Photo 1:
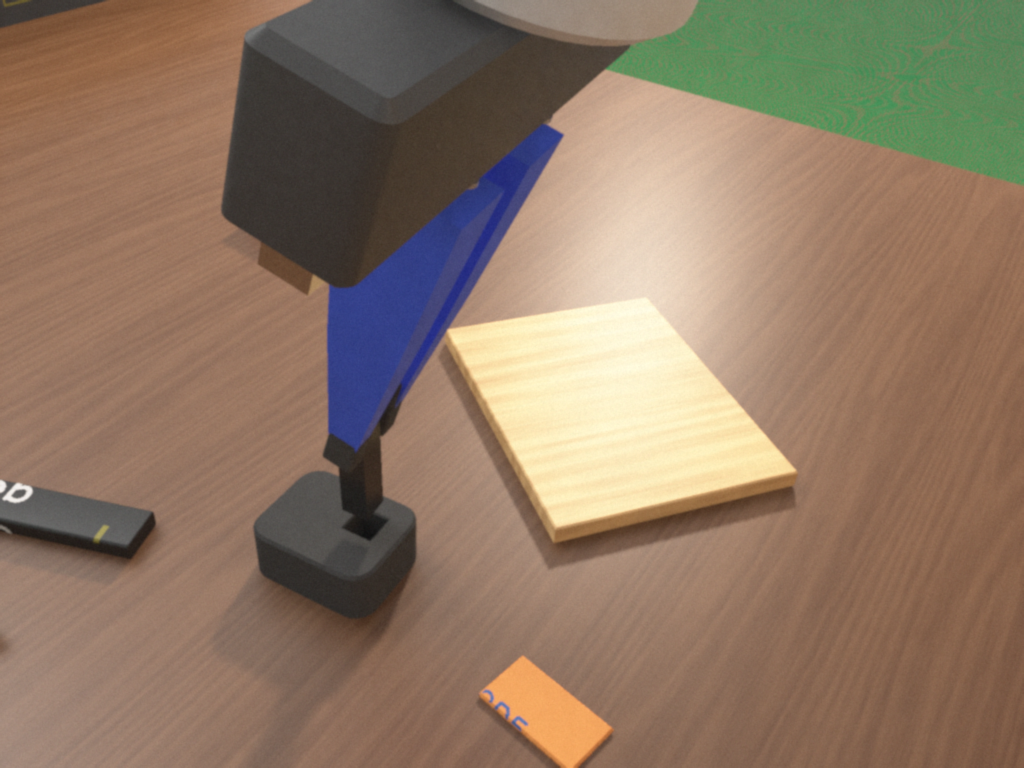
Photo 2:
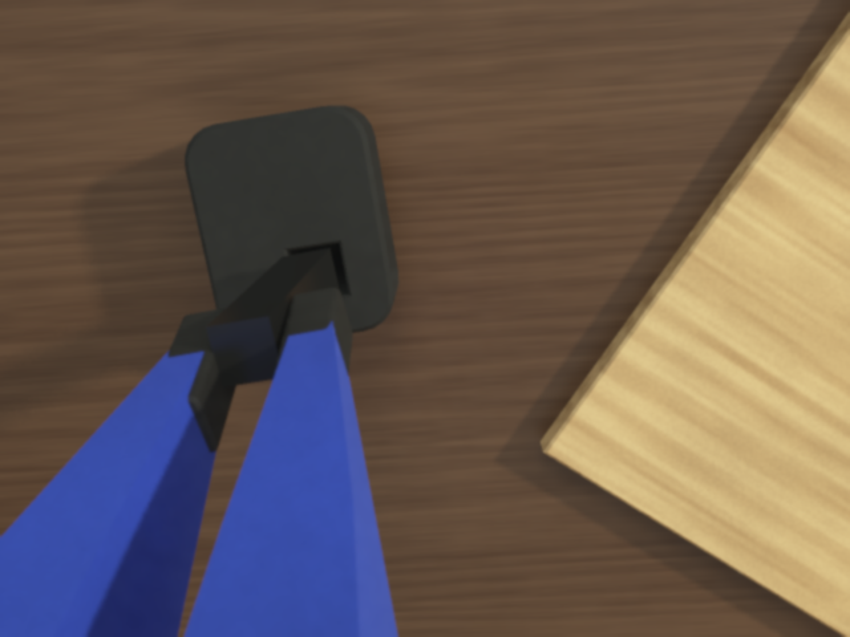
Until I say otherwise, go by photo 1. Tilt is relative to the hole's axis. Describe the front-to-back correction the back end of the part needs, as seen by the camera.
Leaning away from the camera

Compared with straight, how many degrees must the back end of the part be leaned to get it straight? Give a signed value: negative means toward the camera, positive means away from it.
+5°

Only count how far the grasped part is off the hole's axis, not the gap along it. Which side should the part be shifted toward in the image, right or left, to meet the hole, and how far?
Right, 0.6 mm
